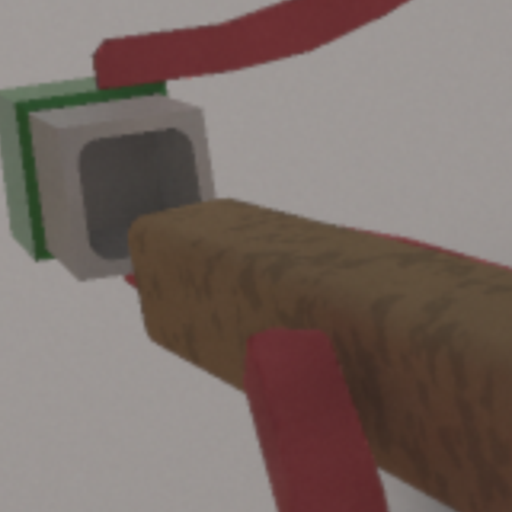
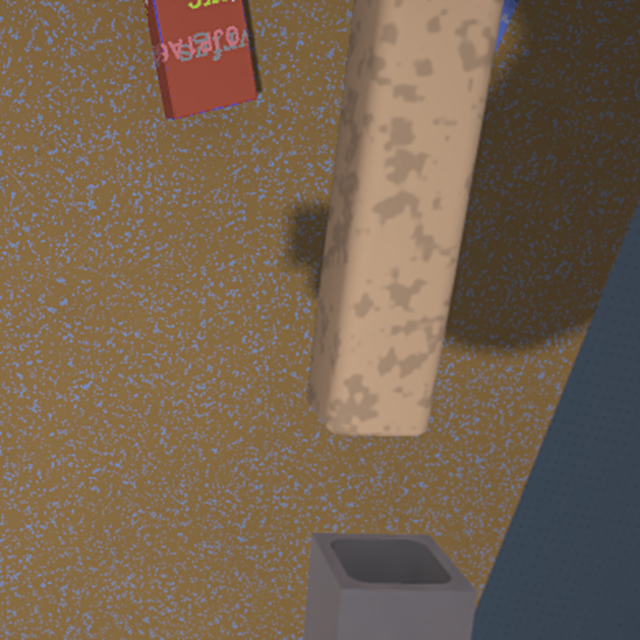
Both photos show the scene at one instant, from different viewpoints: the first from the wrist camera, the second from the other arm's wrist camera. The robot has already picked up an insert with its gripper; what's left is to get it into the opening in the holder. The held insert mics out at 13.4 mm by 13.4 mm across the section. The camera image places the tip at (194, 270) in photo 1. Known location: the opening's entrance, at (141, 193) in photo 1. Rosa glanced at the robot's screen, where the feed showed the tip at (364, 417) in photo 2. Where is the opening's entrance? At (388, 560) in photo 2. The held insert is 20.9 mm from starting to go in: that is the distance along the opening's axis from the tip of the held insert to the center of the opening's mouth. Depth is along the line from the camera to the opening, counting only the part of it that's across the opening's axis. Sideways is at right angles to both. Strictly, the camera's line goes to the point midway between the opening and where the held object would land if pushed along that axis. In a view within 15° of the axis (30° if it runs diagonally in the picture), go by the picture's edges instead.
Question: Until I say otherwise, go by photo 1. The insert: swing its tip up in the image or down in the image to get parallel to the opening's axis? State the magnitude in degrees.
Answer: 2° up

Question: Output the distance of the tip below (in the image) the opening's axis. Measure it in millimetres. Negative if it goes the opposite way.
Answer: 5.2

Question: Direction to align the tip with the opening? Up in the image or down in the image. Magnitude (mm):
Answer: 5.2 mm up

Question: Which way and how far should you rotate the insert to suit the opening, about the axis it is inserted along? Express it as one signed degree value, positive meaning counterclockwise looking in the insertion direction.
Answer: -3°

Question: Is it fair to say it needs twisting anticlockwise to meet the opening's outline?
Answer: No

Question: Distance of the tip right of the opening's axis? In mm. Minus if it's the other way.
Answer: 0.9

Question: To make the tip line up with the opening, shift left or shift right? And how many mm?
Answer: 0.9 mm left

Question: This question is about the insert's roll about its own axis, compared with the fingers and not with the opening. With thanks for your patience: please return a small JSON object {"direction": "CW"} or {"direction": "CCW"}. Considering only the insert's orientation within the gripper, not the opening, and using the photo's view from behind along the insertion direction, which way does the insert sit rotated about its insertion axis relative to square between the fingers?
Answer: {"direction": "CCW"}
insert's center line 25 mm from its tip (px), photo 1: (288, 307)
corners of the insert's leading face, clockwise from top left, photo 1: (128, 223), (236, 200), (260, 317), (151, 342)
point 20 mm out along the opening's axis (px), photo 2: (402, 423)
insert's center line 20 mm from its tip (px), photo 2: (385, 270)
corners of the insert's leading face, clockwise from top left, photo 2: (307, 400), (393, 401), (426, 436), (332, 435)
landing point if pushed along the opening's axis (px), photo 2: (351, 560)
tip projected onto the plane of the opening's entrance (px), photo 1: (150, 239)
